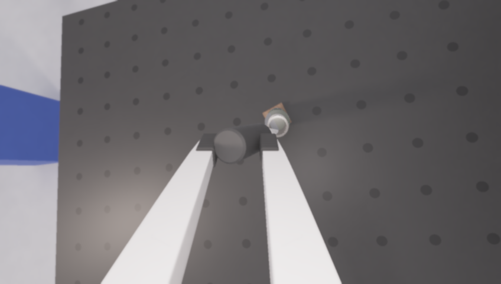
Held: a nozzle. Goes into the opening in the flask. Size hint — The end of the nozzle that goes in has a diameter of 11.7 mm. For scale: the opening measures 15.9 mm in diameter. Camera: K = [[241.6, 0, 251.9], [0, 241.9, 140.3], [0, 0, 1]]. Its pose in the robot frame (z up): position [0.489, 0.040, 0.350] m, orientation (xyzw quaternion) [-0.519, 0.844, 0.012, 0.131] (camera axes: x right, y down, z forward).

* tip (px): [276, 131]
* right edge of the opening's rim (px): [286, 126]
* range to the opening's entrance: 22.3 cm
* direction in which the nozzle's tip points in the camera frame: [0.35, -0.12, 0.93]
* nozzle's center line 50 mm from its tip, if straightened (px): [277, 141]
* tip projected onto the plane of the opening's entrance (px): [276, 126]
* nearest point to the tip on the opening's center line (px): [278, 131]
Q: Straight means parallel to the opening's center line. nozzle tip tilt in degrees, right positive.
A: 15
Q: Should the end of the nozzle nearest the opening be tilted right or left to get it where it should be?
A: left
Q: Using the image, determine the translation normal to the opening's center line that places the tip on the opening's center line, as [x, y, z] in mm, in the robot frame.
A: [-0.8, -0.6, -0.3]
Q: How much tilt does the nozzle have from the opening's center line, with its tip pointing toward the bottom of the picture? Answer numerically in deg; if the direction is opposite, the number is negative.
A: 1
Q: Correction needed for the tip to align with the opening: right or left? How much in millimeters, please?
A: right, 0.9 mm
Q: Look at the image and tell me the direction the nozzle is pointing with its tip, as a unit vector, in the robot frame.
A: [0.15, -0.22, -0.96]
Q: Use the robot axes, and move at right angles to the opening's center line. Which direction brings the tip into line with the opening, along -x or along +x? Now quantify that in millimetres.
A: -x, 0.8 mm
